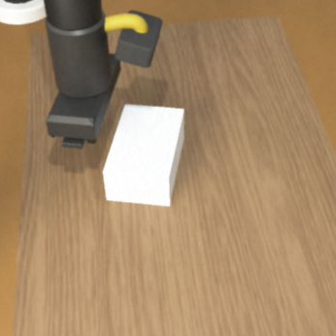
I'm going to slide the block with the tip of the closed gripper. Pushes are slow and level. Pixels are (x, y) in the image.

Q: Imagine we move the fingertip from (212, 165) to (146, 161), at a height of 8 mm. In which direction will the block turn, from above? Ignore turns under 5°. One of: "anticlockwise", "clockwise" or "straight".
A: straight
